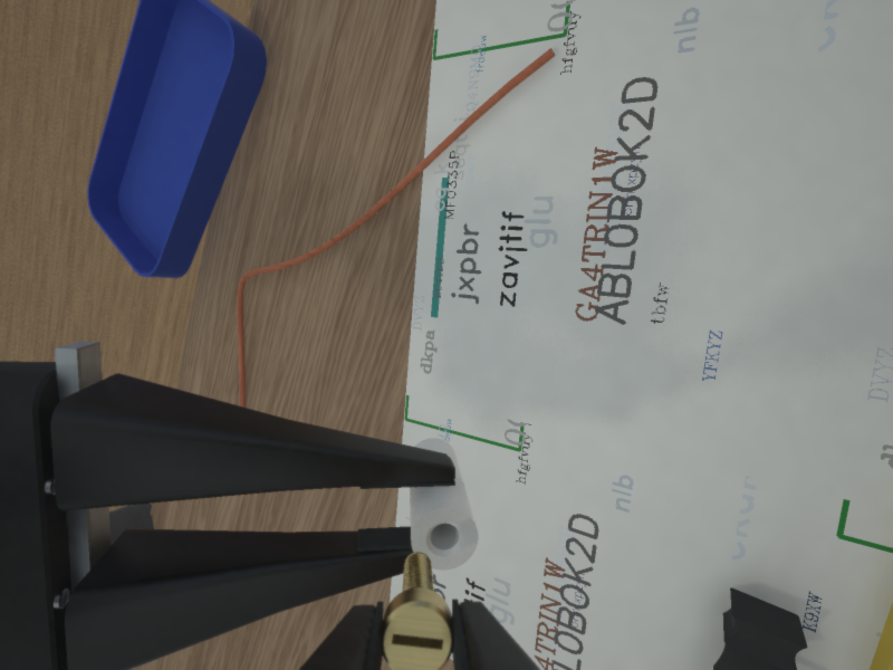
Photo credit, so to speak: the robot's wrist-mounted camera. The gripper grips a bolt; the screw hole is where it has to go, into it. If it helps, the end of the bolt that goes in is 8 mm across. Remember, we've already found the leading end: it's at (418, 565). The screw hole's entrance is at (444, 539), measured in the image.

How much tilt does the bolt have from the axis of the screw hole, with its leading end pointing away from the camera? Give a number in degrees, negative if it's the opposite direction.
14

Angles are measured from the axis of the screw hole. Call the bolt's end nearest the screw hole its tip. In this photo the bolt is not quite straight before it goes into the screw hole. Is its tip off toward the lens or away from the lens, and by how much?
Away from the lens, 14°

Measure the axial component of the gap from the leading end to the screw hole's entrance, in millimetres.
6.7 mm

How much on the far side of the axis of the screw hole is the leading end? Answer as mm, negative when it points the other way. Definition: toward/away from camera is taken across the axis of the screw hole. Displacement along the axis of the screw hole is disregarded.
2.7

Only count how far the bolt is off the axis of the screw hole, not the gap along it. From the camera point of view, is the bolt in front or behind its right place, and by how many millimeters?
Behind, 2.7 mm

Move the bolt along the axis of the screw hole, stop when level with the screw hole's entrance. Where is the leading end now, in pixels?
(417, 551)

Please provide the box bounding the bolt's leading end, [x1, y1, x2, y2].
[404, 551, 431, 579]

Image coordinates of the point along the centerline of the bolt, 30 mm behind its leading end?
(417, 619)

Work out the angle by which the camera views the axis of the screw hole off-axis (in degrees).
32°

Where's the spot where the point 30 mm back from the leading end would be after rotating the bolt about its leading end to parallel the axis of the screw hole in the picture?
(422, 650)
